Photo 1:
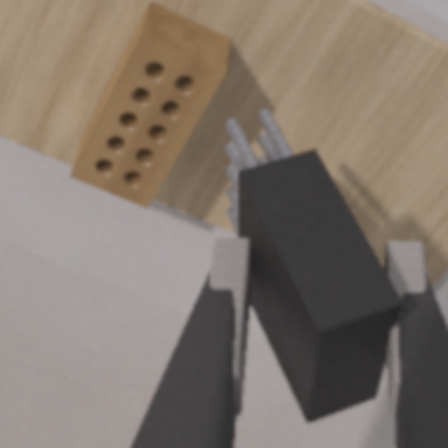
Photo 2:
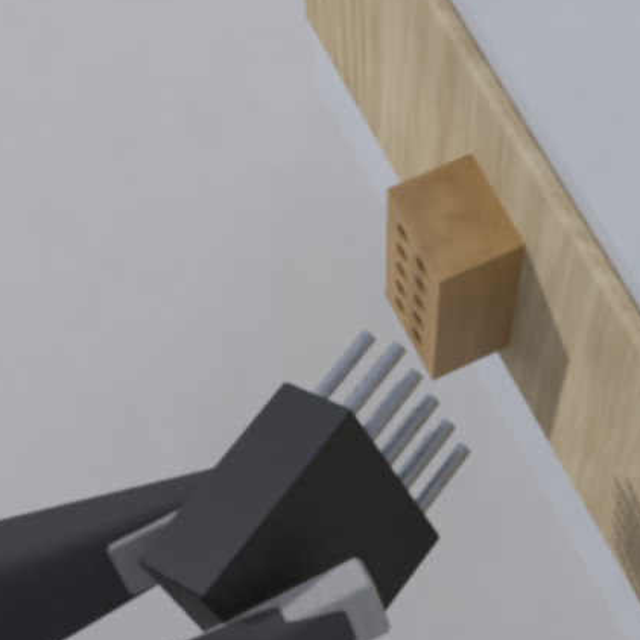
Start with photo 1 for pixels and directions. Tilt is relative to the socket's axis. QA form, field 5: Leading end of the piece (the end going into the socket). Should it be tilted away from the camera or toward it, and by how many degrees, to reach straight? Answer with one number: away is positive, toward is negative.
10°
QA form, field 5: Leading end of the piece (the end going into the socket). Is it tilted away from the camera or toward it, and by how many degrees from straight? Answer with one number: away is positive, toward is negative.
-10°
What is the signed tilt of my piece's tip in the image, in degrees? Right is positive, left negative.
-26°
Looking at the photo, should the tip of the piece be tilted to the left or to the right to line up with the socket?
To the right.
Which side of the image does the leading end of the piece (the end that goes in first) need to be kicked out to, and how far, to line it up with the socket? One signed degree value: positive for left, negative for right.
-26°
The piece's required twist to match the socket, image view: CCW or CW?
CW
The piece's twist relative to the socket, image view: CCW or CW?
CCW
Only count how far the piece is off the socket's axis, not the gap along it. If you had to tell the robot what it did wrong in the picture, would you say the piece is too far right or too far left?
I'd say it's too far right.
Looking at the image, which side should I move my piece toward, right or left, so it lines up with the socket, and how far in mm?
Left, 16.7 mm
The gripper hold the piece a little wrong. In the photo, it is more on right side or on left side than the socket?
Right side
